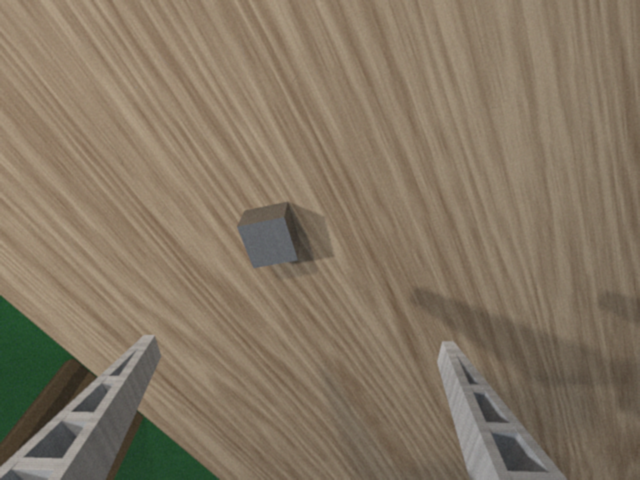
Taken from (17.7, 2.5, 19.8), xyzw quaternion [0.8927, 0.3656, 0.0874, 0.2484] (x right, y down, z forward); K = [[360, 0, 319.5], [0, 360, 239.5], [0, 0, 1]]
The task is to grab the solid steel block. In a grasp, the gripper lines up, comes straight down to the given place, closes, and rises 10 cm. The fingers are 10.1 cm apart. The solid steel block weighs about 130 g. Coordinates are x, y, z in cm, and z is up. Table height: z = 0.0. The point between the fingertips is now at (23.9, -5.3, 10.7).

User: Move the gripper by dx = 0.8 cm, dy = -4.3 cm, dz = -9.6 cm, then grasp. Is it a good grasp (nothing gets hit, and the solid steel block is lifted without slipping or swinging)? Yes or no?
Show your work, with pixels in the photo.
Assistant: Open fingertips: (195, 271) and (352, 274)
Their height above the table: 1.1 cm
Way in: clear.
Between the pads: nothing. They close 0.5 cm to the side of it.
Answer: No
